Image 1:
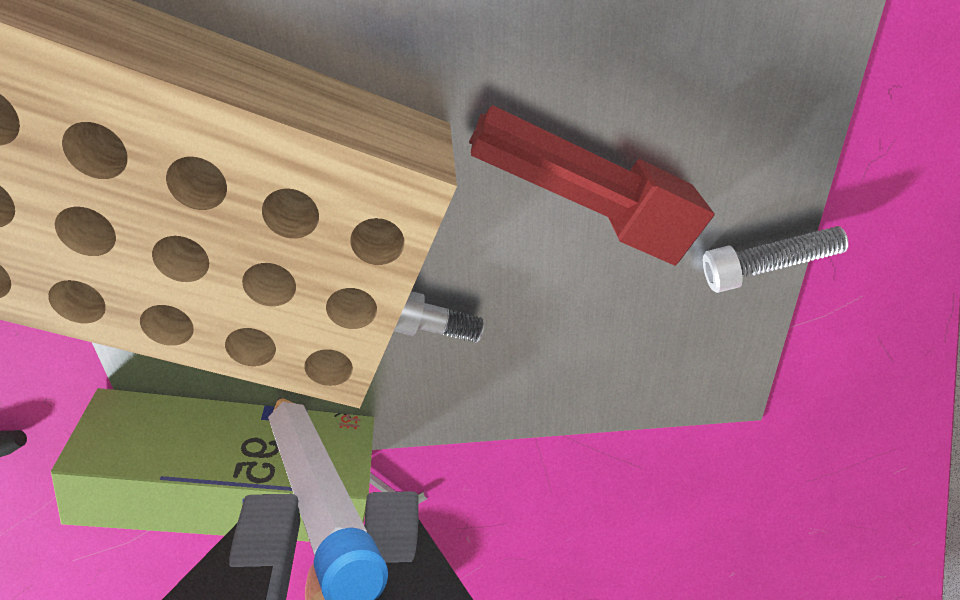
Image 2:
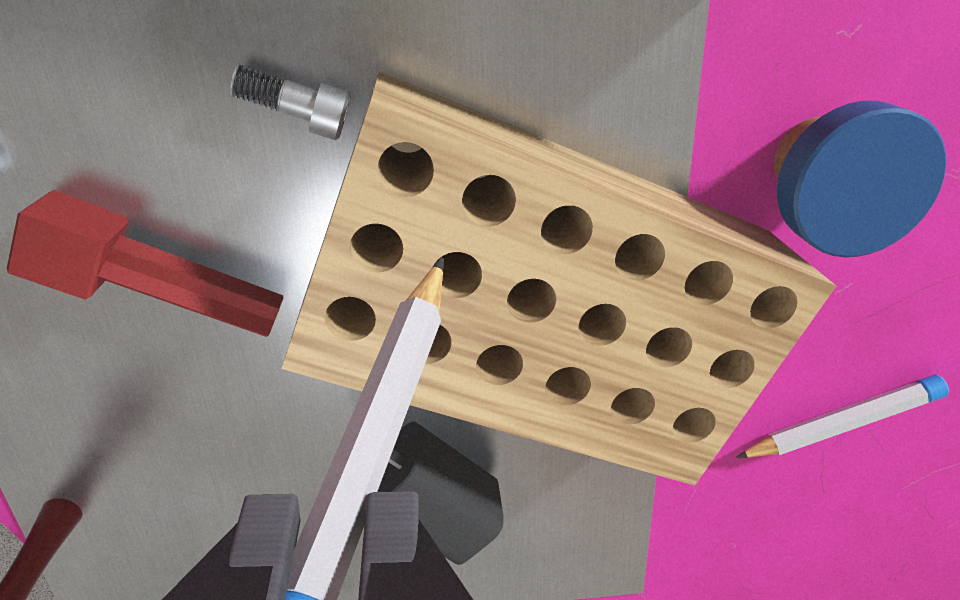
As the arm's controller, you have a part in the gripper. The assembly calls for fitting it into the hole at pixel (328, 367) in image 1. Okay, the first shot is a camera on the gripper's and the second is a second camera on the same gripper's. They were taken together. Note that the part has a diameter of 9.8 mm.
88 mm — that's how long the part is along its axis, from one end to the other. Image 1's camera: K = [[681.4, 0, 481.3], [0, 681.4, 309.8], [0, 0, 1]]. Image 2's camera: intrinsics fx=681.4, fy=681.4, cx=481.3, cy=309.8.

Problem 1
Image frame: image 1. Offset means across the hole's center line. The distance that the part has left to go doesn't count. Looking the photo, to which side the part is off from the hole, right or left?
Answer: Left

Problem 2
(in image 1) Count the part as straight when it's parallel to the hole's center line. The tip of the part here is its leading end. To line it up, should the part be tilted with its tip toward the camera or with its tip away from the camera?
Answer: Tilt it 27° with its tip toward the camera.

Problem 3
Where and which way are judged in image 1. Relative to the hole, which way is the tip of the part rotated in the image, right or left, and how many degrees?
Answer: Left, 12 degrees

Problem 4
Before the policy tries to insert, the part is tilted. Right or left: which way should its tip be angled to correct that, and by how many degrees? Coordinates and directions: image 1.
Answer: Right, 12 degrees

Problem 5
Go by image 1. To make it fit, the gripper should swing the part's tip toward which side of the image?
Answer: Right

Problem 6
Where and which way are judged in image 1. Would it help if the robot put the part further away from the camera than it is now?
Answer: Yes

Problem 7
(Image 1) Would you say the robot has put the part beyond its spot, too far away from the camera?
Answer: No
